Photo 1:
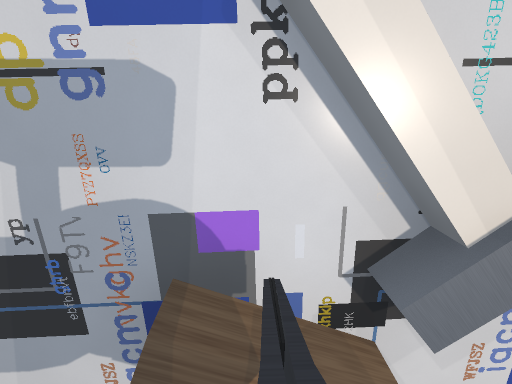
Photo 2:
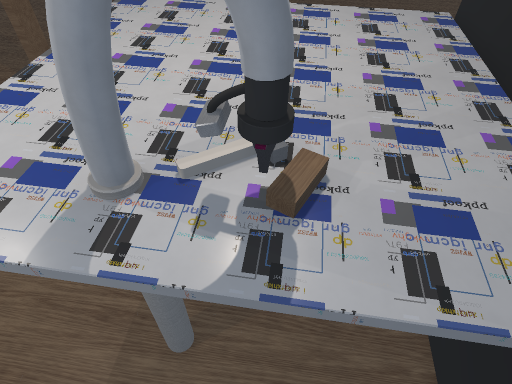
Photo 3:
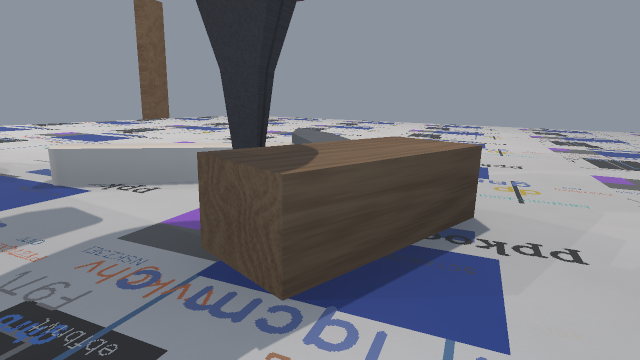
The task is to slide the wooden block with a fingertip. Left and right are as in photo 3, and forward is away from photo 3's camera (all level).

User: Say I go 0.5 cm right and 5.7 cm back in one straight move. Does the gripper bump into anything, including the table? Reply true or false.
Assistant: true
